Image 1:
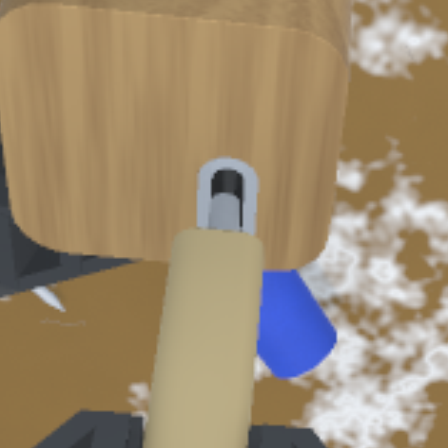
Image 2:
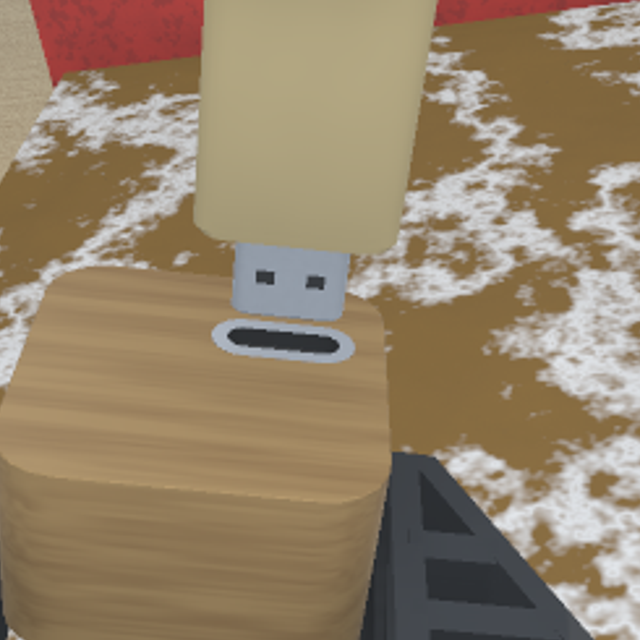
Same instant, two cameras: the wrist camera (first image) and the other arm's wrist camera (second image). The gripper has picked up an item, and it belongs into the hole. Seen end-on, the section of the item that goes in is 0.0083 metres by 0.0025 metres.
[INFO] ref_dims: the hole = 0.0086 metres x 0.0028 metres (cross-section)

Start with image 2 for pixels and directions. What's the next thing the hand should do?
It's lined up and straight, so push it straight in.
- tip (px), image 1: (224, 227)
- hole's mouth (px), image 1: (226, 205)
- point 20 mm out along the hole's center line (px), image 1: (206, 385)
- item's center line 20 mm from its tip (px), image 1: (202, 412)
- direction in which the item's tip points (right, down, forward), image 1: [0.03, -0.79, 0.61]
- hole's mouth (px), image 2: (283, 341)
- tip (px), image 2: (286, 310)
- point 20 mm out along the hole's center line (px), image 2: (311, 83)
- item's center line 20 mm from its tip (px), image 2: (315, 43)
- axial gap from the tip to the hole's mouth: 2.7 mm
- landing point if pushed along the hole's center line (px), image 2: (283, 341)
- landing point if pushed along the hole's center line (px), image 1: (226, 205)
